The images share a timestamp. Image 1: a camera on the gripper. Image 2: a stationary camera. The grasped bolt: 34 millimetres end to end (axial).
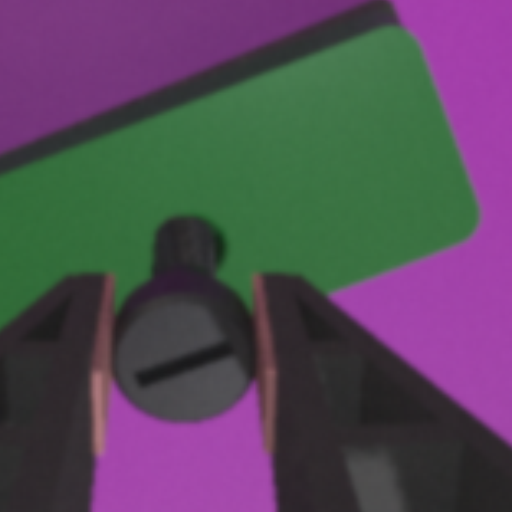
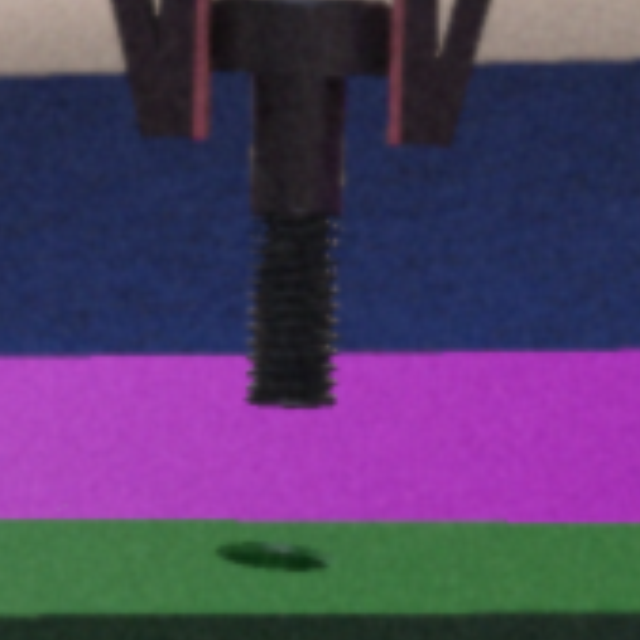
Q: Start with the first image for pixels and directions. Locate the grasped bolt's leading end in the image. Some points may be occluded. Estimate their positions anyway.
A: (183, 241)
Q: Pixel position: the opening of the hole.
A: (191, 247)
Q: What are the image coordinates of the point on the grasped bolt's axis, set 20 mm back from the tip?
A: (183, 306)
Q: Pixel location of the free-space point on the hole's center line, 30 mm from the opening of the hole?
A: (175, 323)
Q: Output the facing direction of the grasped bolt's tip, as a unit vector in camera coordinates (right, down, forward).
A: [0.00, -0.18, 0.98]
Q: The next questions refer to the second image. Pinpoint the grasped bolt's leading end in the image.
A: (290, 404)
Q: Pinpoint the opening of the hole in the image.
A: (276, 556)
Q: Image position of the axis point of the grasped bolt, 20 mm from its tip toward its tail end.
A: (297, 164)
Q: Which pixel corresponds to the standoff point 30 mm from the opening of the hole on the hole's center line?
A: (308, 208)
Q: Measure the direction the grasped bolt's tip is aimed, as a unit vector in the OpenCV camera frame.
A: [-0.03, 1.00, 0.07]
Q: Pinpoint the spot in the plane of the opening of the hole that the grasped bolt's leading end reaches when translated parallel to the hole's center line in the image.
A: (275, 570)
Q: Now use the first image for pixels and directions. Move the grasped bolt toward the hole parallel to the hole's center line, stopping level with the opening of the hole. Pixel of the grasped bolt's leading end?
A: (190, 211)
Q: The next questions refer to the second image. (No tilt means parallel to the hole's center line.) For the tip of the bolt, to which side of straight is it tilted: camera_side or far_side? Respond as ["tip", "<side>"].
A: ["tip", "camera_side"]
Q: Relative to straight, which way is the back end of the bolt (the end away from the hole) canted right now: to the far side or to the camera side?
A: Far side
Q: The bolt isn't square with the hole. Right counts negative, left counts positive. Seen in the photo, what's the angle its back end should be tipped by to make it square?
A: -3.8°
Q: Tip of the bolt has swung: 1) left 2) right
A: 2
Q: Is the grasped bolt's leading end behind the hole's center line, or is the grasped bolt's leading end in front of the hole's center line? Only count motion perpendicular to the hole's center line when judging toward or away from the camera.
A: in front
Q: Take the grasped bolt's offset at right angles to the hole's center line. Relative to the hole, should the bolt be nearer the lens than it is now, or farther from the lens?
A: Farther
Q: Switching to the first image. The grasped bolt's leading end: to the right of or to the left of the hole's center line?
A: left
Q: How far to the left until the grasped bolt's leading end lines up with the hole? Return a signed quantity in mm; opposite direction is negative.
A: -1.2
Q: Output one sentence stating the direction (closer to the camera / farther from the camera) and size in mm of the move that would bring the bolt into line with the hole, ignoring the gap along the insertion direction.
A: Move it 5.1 mm farther from the camera.
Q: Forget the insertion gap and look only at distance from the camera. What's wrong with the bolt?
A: Too close to the camera.
